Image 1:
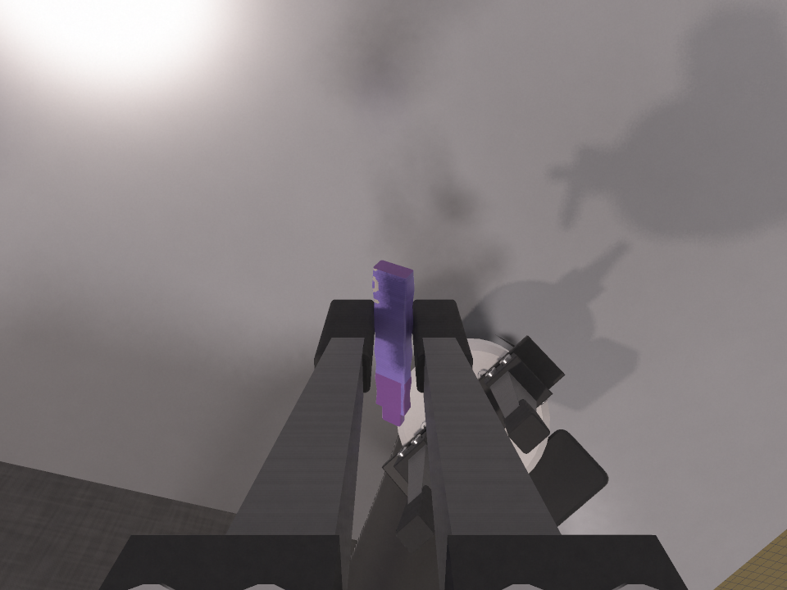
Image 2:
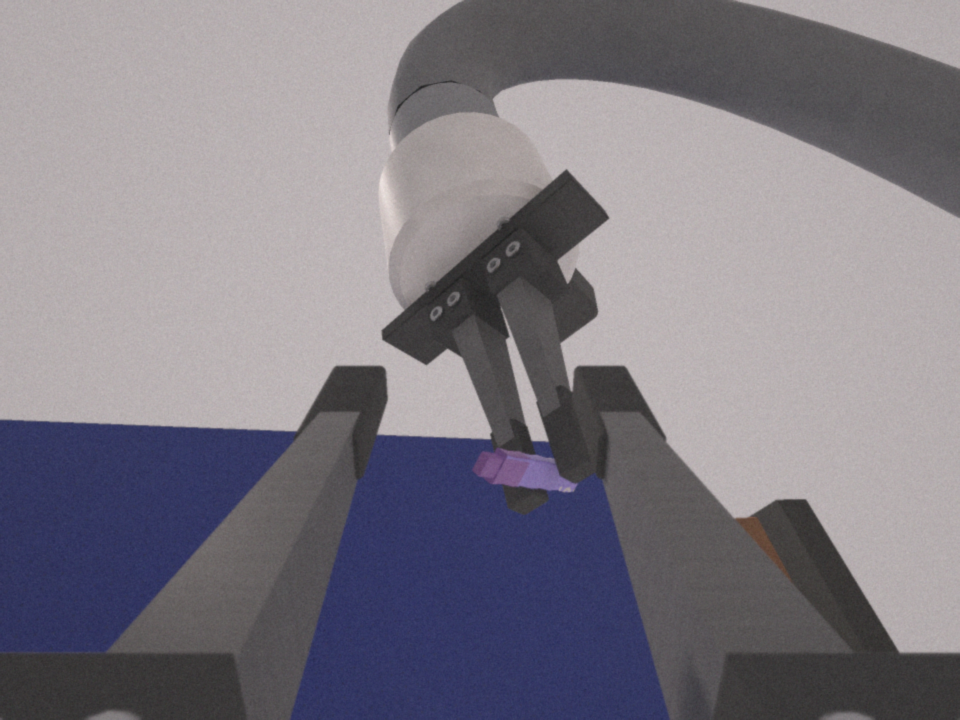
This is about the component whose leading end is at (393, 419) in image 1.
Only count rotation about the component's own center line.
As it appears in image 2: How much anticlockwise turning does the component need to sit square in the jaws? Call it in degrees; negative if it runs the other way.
-30
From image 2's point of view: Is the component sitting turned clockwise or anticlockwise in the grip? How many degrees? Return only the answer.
30° anticlockwise
